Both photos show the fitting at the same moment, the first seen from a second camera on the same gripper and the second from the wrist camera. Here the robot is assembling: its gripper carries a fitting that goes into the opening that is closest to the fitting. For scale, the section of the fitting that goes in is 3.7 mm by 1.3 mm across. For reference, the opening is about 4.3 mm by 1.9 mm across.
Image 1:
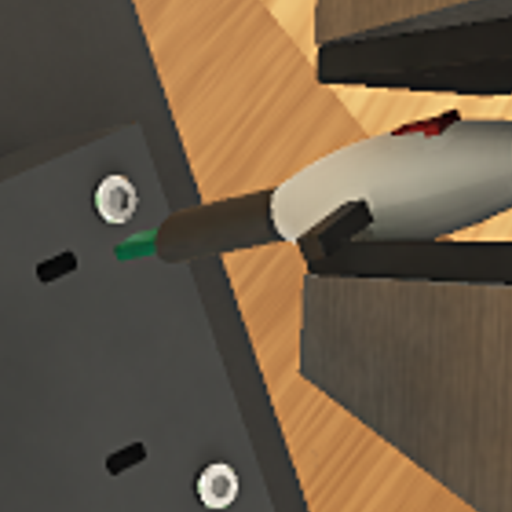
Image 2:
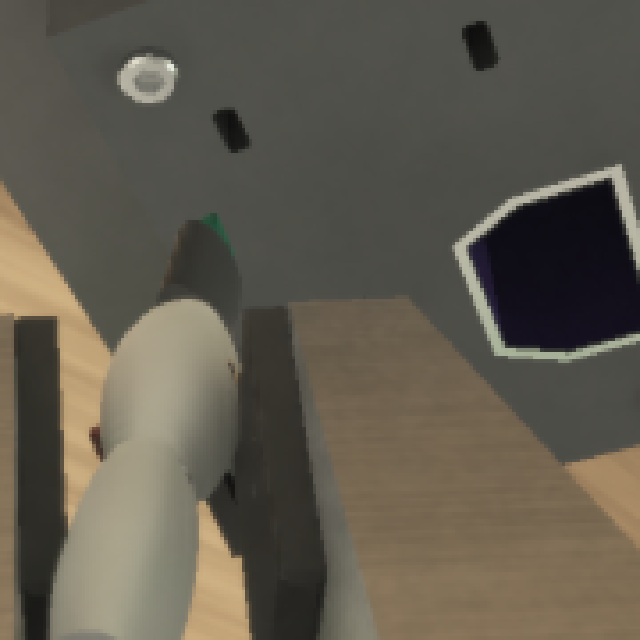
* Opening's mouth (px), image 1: [56, 267]
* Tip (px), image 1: [127, 247]
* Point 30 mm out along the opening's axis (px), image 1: [284, 257]
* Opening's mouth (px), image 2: [231, 130]
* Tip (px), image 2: [218, 237]
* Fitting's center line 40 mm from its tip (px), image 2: [132, 558]
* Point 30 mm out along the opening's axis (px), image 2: [249, 438]
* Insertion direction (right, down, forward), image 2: [0.01, -0.79, 0.61]
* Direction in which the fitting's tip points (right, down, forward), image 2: [0.17, -0.55, 0.82]
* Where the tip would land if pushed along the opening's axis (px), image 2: [213, 132]
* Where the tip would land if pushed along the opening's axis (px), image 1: [55, 251]
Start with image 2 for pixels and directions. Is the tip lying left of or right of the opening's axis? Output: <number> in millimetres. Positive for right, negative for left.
-1.4
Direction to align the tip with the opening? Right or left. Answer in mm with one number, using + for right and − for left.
1.4
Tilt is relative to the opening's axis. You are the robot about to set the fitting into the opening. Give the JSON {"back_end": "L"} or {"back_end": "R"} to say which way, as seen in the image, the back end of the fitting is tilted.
{"back_end": "L"}
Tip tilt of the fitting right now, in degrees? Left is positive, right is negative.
-7°
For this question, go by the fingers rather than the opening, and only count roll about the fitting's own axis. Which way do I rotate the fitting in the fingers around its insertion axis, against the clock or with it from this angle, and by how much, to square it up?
With the clock, 22°
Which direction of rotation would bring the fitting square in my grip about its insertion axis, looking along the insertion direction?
Clockwise
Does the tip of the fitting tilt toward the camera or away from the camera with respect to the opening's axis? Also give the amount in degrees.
Away, 19 degrees
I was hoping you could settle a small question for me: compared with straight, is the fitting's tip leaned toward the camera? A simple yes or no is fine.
No
